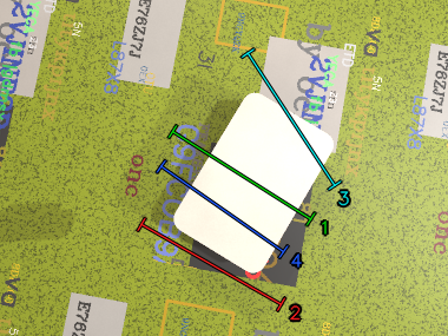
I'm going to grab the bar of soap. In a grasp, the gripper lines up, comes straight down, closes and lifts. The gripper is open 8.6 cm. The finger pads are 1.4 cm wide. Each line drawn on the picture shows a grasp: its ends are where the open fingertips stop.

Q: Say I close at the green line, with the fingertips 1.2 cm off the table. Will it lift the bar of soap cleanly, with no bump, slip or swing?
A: Yes.
